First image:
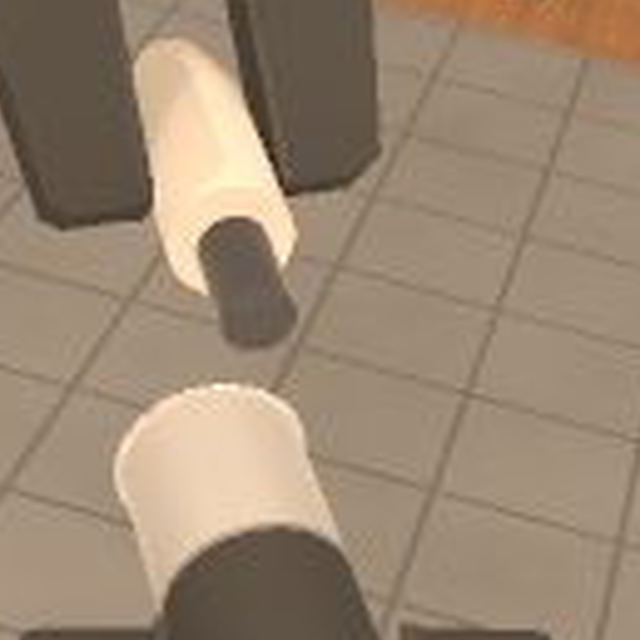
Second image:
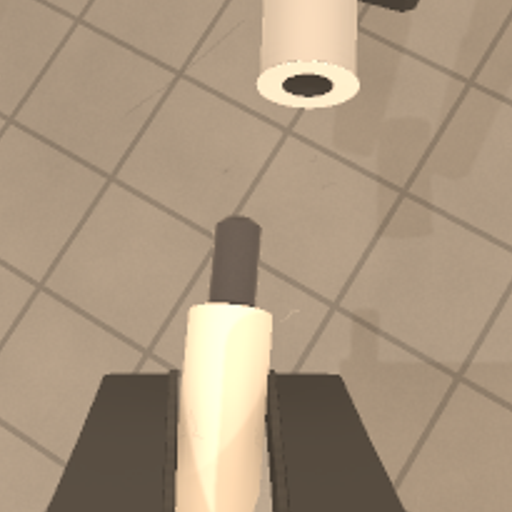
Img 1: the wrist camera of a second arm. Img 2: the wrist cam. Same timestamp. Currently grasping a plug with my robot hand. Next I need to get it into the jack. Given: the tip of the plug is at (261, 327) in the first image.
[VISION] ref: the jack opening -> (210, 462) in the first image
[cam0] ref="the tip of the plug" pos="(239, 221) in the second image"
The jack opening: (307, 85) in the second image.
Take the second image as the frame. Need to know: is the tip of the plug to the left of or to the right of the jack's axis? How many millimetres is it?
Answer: 7.4 mm left

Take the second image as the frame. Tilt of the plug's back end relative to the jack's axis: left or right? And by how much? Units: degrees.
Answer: 2° left

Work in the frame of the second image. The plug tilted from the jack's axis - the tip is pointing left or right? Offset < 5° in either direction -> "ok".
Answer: ok

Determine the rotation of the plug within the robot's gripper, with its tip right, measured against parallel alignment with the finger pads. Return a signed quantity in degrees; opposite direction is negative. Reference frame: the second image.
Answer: 5

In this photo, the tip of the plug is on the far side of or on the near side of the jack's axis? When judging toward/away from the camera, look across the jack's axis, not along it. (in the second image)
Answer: far side

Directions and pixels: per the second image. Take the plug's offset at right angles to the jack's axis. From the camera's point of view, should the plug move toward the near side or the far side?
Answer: Toward the near side.

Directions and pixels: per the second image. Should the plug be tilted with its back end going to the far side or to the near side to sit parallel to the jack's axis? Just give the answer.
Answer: near side

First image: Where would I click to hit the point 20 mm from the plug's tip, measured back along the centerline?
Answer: (208, 178)

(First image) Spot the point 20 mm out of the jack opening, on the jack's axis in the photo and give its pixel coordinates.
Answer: (146, 276)

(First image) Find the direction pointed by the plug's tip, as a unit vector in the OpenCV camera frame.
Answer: [0.20, 0.59, -0.78]

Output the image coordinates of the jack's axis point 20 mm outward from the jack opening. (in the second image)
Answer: (303, 247)

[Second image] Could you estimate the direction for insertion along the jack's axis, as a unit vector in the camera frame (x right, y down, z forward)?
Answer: [0.06, -0.95, 0.32]

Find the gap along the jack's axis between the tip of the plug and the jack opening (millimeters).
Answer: 16.3

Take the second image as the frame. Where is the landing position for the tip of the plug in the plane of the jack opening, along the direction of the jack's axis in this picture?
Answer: (245, 93)

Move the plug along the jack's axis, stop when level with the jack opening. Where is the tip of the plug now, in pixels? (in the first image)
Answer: (323, 480)
